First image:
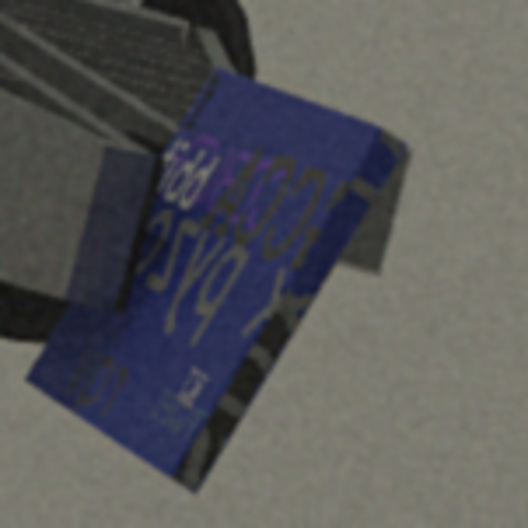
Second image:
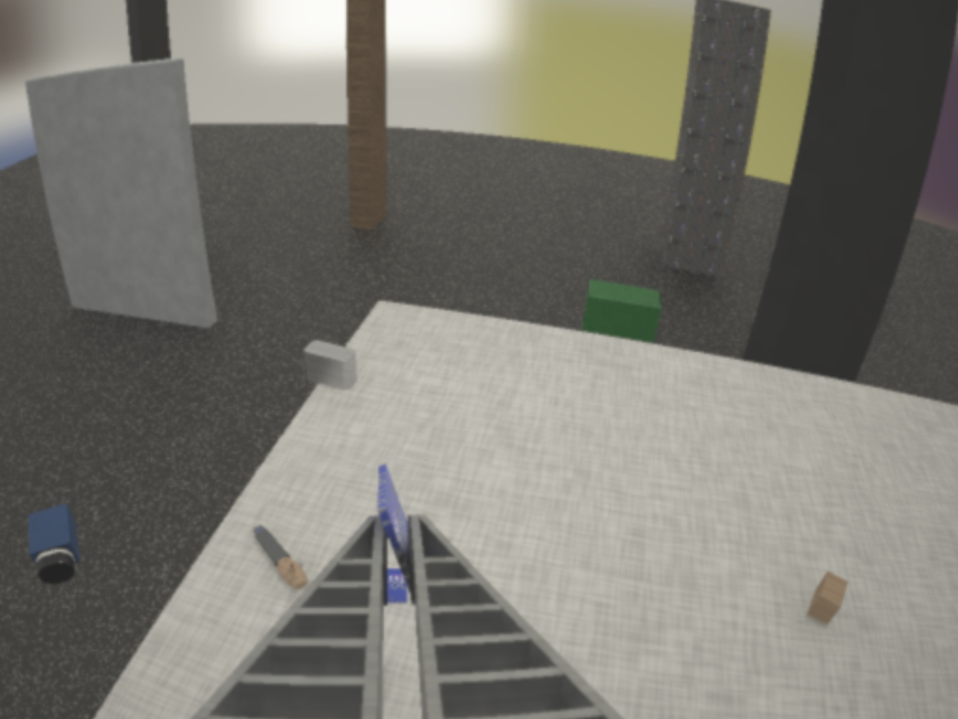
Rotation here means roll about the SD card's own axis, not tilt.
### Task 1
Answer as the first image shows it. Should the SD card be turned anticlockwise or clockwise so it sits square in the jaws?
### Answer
anticlockwise
